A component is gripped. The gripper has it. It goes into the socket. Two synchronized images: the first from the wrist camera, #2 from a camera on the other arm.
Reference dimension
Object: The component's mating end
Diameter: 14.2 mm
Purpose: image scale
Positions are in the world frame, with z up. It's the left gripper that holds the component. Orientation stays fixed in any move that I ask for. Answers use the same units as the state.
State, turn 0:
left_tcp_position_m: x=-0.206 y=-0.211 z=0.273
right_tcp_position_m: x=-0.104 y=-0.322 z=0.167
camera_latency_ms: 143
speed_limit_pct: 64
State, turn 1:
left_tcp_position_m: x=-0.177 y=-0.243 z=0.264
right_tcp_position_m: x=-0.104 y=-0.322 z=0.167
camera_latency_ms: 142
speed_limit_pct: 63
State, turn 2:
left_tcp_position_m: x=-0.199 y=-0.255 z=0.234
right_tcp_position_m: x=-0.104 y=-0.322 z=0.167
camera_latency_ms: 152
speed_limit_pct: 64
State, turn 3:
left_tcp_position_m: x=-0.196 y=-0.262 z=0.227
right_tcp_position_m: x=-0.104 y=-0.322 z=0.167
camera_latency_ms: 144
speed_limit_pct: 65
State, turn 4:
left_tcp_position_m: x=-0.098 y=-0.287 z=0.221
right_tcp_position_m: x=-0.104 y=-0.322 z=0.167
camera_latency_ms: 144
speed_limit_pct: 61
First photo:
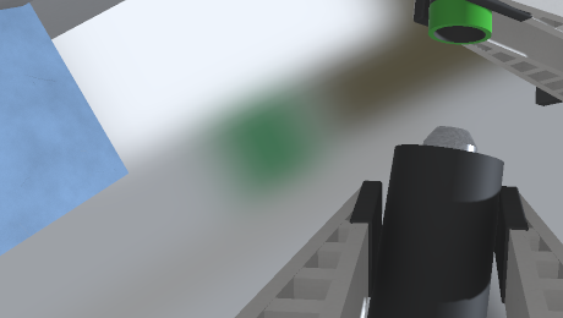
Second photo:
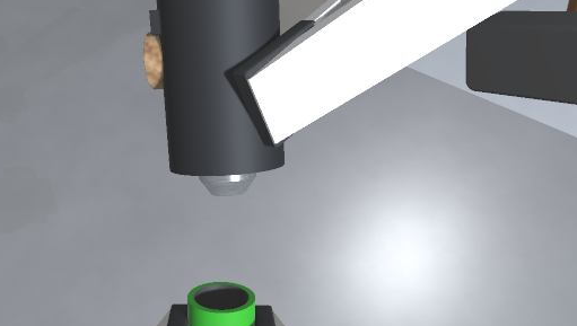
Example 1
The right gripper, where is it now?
x=-0.104 y=-0.322 z=0.167
